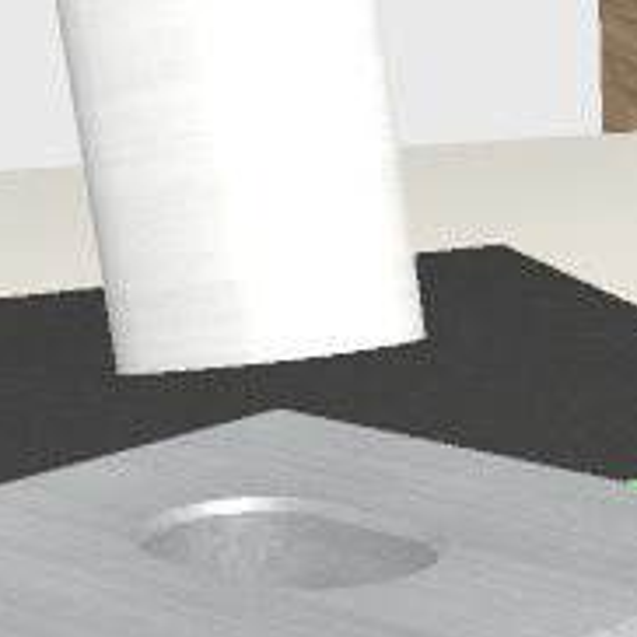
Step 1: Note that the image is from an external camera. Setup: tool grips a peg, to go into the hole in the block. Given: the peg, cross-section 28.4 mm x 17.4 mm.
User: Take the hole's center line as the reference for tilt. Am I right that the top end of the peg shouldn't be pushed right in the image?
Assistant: No

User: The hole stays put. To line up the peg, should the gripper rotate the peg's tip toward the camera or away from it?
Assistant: Rotate the tip 10° away from the camera.

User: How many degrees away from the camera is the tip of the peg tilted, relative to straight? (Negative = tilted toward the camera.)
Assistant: -10°

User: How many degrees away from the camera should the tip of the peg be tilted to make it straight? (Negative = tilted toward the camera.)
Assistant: 10°
